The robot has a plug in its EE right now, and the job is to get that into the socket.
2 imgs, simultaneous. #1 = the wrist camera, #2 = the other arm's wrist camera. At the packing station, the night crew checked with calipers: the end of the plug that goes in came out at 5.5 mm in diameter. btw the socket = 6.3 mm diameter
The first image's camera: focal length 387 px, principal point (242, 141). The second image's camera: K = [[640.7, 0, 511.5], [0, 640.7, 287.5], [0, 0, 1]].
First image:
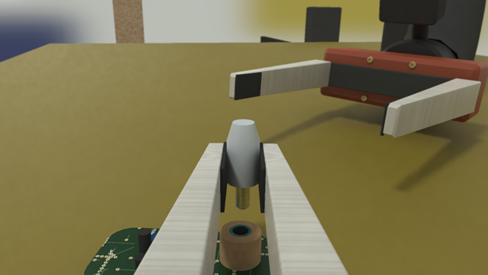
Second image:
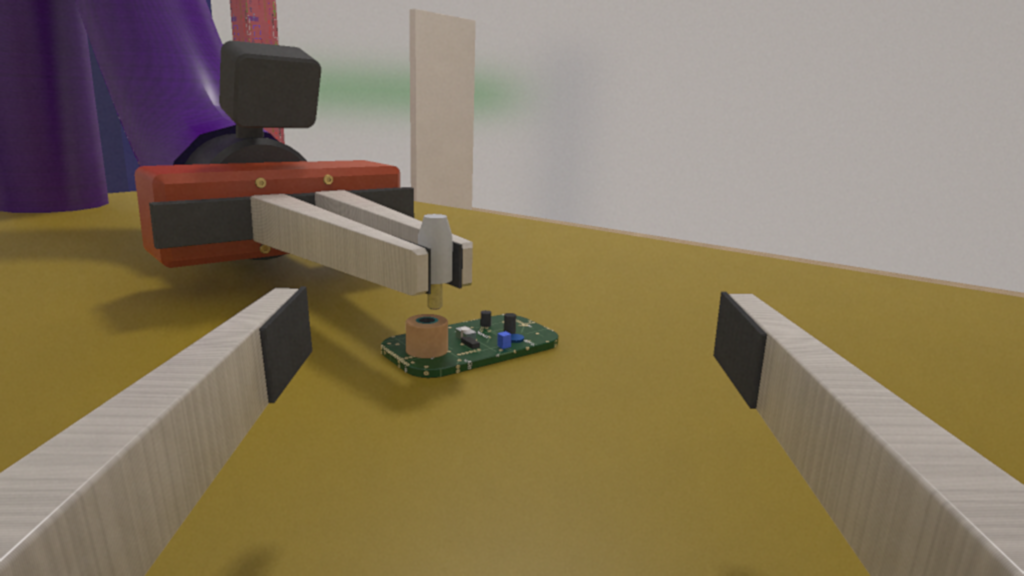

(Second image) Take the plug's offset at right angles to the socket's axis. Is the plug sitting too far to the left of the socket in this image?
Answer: No
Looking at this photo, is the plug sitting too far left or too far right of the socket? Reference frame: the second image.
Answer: It's sitting too far right.
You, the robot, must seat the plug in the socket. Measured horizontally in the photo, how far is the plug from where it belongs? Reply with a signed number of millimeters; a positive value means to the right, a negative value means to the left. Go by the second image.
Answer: +2.9 mm
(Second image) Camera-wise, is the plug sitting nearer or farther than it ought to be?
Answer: nearer
